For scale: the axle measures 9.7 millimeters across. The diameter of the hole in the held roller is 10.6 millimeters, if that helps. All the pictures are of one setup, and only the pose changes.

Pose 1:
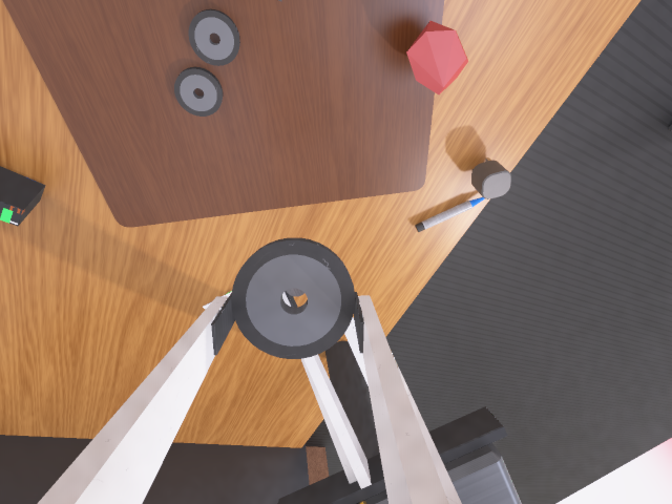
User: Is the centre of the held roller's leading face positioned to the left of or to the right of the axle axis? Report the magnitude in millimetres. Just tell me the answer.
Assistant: 0 mm
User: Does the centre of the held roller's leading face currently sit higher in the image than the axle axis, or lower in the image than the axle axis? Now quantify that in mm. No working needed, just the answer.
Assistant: 2 mm lower
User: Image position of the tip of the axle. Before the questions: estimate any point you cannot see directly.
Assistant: [296, 285]
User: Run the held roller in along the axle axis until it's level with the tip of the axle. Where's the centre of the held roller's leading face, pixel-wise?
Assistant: [296, 291]
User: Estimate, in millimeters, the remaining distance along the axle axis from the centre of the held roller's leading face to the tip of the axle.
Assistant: Can't tell exactly from nearly end-on: about 3 to 21 mm. A side view would settle it.

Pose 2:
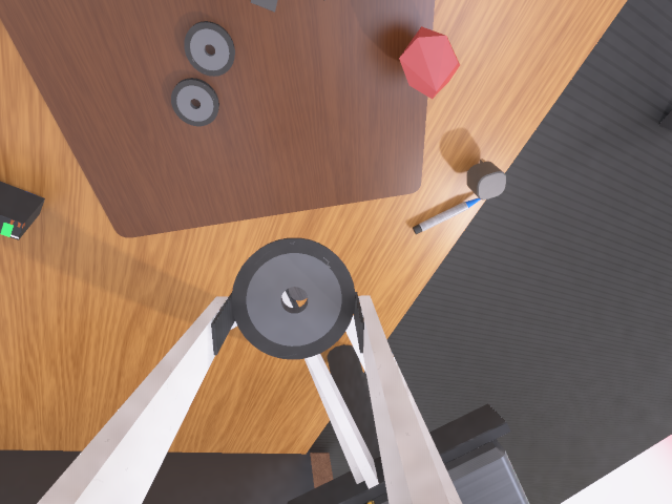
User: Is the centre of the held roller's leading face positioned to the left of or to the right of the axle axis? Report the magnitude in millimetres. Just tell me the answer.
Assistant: 2 mm left
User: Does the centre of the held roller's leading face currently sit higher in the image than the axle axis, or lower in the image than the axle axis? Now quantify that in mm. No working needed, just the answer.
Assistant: 0 mm
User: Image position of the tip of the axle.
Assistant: [299, 289]
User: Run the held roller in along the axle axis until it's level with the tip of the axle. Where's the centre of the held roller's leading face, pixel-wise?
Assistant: [295, 290]
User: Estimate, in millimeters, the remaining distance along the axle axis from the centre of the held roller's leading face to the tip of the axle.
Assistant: Can't tell exactly from nearly end-on: about 6 to 24 mm. A side view would settle it.

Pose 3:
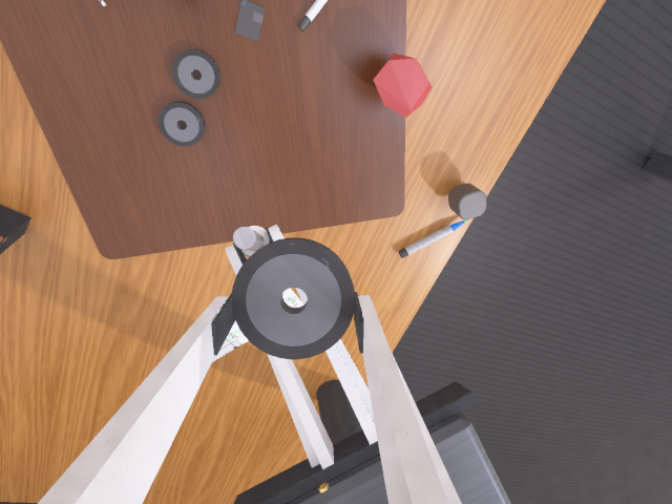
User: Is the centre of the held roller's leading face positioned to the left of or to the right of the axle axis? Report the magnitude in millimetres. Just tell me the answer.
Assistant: 22 mm right
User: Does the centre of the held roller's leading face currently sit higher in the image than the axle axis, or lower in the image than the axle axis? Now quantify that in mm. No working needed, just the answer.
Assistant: 24 mm lower
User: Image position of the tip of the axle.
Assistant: [244, 237]
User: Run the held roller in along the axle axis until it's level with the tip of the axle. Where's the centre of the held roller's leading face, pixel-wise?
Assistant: [296, 293]
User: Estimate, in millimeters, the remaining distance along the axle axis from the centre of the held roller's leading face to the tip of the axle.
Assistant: Can't tell exactly from nearly end-on: about 4 to 22 mm. A side view would settle it.

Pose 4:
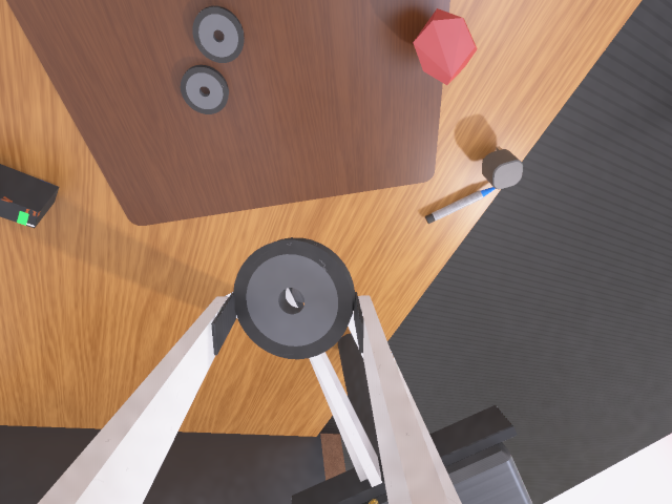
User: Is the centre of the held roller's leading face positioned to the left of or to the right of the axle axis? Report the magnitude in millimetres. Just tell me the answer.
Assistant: 2 mm left
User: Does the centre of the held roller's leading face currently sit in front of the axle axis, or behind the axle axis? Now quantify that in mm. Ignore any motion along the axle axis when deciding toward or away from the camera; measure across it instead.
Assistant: 0 mm
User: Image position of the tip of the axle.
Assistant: [303, 291]
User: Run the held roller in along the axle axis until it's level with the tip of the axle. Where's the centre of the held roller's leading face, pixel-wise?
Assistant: [299, 290]
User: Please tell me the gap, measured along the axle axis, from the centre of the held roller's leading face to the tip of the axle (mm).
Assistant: 8

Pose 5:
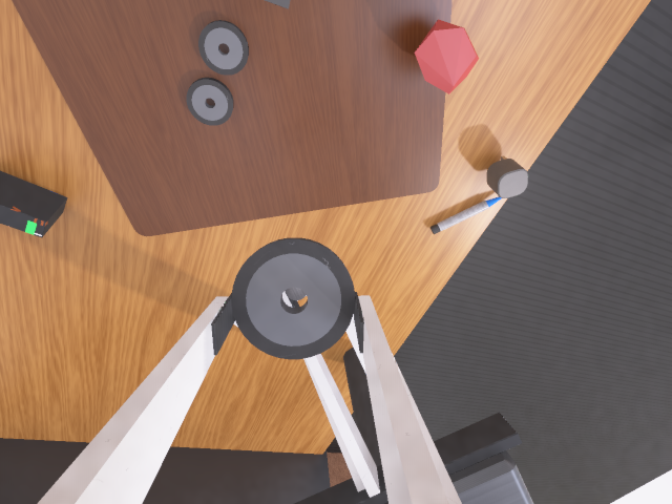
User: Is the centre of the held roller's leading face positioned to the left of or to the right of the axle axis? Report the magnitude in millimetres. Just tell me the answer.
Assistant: 0 mm
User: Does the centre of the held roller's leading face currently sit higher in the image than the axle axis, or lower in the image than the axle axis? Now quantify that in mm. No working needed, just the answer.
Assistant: 1 mm lower
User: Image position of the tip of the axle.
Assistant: [296, 289]
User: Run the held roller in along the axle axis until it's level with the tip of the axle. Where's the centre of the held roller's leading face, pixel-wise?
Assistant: [296, 292]
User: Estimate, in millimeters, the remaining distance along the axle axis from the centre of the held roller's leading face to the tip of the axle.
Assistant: Can't tell exactly from nearly end-on: about 1 to 18 mm. A side view would settle it.
